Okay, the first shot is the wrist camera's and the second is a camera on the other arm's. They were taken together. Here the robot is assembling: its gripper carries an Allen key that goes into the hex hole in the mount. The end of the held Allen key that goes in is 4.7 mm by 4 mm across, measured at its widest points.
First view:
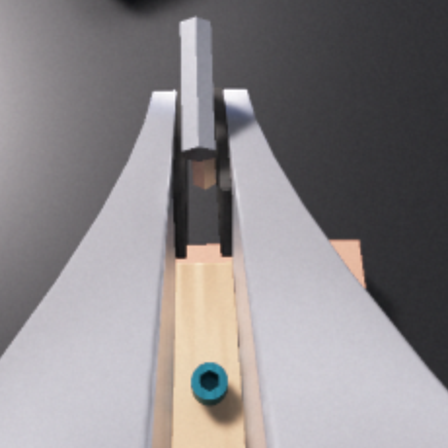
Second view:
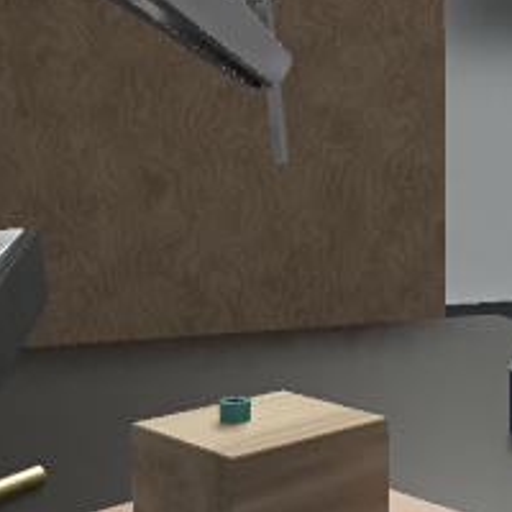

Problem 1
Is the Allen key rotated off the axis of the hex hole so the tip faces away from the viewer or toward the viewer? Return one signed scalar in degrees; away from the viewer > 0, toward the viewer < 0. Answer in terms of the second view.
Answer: 3

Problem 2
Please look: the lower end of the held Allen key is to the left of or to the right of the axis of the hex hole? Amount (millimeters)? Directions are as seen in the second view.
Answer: Right, 14.2 mm

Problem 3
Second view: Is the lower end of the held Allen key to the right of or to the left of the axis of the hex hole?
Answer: Right

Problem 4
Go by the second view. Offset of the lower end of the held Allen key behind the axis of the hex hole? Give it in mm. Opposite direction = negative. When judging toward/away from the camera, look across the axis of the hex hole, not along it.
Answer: 11.1

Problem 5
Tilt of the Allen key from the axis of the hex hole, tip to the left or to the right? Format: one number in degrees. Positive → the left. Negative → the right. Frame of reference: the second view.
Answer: -5

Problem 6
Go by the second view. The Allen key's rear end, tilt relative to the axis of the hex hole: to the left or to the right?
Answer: Left
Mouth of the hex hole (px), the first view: (209, 380)
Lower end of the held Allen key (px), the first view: (204, 178)
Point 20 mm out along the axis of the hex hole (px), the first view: (209, 354)
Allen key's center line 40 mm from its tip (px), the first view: (197, 68)
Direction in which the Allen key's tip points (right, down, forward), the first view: [-0.01, 0.47, 0.88]
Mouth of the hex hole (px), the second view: (234, 400)
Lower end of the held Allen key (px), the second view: (281, 163)
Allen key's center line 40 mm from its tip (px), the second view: (266, 21)
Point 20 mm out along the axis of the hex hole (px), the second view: (233, 330)
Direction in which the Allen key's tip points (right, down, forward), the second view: [0.09, 0.99, 0.14]
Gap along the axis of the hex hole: 66.1 mm
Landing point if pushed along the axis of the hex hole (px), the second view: (284, 389)
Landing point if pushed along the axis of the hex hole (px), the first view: (207, 306)
